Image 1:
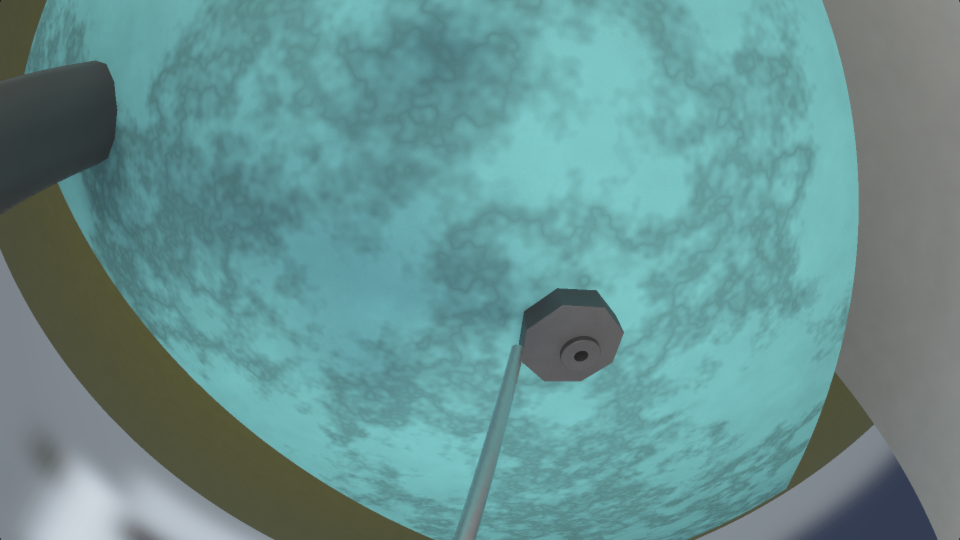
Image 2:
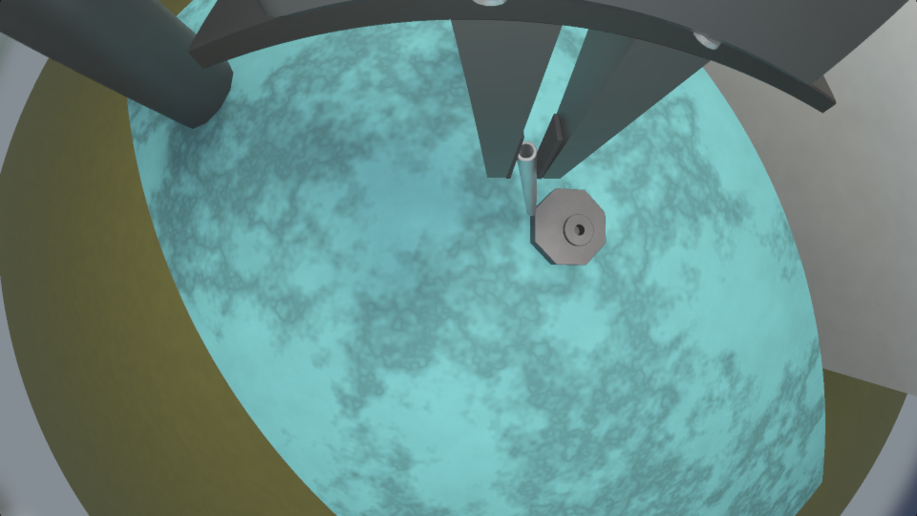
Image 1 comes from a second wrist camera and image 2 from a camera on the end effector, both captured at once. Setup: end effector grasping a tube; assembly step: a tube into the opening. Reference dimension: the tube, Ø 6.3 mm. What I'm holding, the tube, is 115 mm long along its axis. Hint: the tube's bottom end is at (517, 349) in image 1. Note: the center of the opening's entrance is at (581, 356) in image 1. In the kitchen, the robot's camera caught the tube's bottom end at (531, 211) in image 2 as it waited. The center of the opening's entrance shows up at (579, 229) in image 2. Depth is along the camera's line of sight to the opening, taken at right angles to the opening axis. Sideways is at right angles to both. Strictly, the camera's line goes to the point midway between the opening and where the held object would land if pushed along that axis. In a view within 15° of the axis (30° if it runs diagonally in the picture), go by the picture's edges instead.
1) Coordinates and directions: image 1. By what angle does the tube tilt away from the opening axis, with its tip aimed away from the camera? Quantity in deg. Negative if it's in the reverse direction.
4
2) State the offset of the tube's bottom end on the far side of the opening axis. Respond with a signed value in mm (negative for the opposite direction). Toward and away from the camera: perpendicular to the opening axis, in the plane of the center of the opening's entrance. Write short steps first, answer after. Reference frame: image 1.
Image 1: tip at (517, 349), opening at (581, 356)
Image 2: tip at (531, 211), opening at (579, 229)
Let g be the gap along the axis, d the offset away from image 1's camera, and s the offset to the right in image 1
s ≈ -29.8 mm
In image 1 it looks -11.6 mm out along the axis: 0.71 g + 0.7 d + 0.08 s = -11.6
In image 2 it looks -18.8 mm across the axis (down is positive): 1.0 d - 0.08 s = -18.8
Solving: g = 7.9 mm, d = -21.2 mm
Final answer: -21.2
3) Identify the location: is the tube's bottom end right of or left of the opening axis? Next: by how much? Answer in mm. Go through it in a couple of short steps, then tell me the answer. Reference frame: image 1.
Tip at (517, 349), opening at (581, 356)
Gap along the axis ≈ 7.8 mm
Pushed straight in, it lands at (516, 338)
Its miss has a component of 59.8 px left
Scale that way ≈ 2.01 px/mm
Offset = 59.8 / 2.01 = 29.8 mm
Final answer: 29.8 mm left
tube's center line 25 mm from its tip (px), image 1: (507, 388)
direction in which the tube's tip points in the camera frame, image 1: [0.24, -0.45, 0.86]
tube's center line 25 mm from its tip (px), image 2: (530, 204)
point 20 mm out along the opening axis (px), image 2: (590, 227)
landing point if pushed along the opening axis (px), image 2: (528, 212)
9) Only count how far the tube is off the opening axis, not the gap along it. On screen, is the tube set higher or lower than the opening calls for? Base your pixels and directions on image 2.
higher
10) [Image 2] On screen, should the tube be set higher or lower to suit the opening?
lower
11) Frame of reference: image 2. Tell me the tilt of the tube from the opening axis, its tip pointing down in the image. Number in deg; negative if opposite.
5
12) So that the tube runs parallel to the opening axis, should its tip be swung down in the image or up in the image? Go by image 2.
up
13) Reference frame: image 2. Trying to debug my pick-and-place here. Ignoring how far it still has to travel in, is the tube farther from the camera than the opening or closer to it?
Closer
